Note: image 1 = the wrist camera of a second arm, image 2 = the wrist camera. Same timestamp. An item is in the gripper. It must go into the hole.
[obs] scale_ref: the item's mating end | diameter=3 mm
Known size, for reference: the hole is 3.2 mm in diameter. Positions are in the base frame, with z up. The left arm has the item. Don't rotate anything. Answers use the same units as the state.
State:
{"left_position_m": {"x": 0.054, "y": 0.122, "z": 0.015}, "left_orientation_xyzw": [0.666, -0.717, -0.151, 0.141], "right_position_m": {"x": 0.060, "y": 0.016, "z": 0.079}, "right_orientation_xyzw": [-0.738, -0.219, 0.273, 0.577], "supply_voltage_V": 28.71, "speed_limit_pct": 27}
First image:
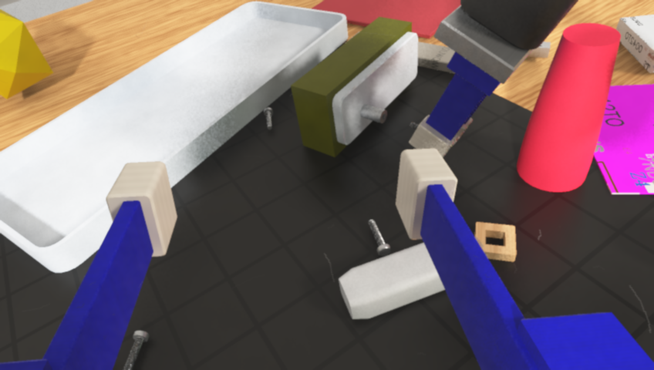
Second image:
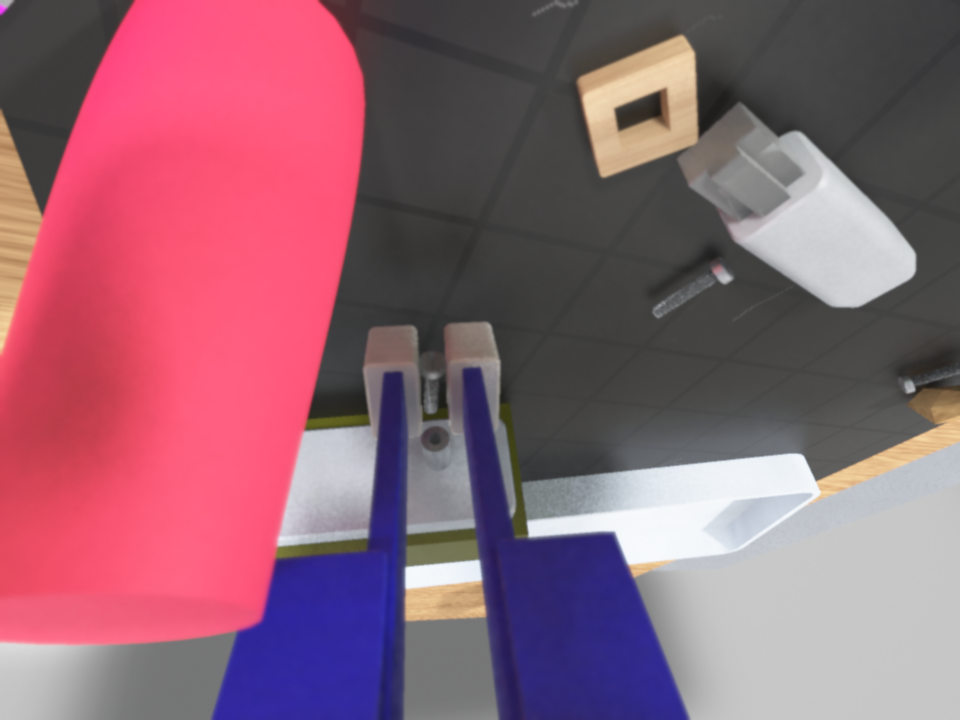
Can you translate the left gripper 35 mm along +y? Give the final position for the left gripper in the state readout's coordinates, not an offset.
{"x": 0.054, "y": 0.157, "z": 0.015}
